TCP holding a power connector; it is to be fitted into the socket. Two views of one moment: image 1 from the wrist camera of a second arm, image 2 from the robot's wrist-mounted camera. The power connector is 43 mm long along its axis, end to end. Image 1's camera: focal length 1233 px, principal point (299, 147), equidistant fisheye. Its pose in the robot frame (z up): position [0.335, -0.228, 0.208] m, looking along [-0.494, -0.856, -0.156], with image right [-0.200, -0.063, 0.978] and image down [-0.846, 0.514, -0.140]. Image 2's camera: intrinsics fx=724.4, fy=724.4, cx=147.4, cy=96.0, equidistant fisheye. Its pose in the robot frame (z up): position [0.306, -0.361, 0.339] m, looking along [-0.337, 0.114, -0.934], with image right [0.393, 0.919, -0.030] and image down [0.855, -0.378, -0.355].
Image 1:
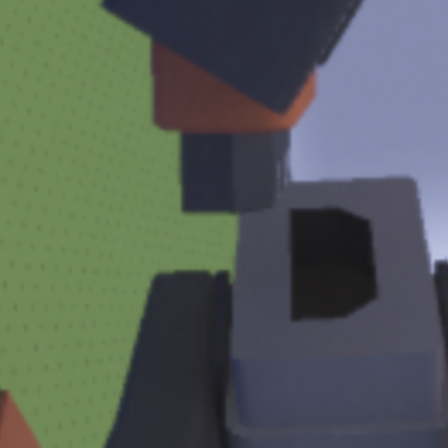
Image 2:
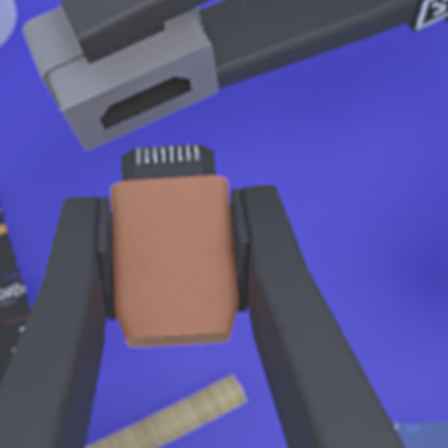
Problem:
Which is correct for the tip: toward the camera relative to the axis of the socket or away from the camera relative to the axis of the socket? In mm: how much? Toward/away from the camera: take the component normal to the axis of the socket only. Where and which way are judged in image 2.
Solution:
9.7 mm away
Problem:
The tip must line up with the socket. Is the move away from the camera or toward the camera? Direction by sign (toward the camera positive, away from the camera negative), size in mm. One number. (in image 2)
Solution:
9.7
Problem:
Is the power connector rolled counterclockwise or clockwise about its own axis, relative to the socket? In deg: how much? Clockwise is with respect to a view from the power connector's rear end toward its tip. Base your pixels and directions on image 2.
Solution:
6 deg clockwise
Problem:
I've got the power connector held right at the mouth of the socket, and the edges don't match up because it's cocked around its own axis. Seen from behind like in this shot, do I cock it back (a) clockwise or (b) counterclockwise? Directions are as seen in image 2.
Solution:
b
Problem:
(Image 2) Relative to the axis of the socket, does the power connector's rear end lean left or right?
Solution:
Left
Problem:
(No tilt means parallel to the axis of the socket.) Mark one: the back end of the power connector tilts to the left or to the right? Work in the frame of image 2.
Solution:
left
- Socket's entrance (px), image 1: (332, 259)
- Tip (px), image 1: (241, 192)
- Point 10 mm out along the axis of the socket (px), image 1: (328, 187)
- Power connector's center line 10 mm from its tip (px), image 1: (239, 104)
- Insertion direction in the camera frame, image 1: [0.06, 0.86, 0.51]
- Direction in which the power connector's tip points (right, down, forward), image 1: [0.02, 0.98, 0.19]
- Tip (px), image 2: (167, 154)
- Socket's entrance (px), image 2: (145, 100)
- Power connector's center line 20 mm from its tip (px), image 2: (172, 236)
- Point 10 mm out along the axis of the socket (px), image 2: (163, 137)
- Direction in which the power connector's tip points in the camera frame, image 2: [-0.04, -0.87, 0.49]
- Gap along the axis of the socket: 9.8 mm
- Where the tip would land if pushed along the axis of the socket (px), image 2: (150, 119)
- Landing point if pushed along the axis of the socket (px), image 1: (248, 262)
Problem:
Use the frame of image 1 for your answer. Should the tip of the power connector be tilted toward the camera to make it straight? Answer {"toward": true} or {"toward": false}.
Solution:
{"toward": false}
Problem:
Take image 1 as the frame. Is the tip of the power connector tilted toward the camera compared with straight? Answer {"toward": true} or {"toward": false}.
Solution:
{"toward": true}
